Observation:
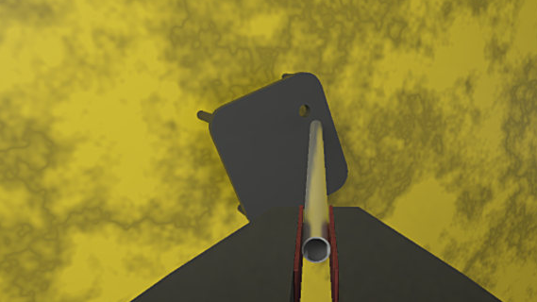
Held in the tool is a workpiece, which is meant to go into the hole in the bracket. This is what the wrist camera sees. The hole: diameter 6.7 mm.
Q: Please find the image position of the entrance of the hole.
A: [304, 111]

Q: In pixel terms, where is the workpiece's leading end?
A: [316, 126]

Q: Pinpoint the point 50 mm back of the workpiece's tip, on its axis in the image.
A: [316, 146]

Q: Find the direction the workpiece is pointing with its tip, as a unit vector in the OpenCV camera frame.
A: [0.00, -0.29, 0.96]

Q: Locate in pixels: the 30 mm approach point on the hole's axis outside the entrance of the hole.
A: [334, 117]

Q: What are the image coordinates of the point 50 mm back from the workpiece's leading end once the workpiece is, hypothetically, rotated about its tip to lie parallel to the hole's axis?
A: [373, 140]

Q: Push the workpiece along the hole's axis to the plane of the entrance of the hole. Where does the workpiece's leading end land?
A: [305, 123]

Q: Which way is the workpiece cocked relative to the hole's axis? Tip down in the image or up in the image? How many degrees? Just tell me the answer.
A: up, 8.5 deg

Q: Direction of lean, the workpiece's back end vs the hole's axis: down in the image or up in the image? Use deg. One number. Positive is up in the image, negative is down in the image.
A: -8.5

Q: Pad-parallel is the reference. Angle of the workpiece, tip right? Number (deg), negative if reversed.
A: 0.0

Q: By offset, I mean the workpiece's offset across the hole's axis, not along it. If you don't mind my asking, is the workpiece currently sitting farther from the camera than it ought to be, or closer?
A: farther

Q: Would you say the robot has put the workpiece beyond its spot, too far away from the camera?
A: Yes

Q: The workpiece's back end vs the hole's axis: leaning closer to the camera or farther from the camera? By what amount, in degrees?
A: closer, 27.8 deg

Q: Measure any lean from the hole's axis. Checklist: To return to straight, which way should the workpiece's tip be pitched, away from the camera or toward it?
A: The tip should be pitched 27.8° toward the camera.
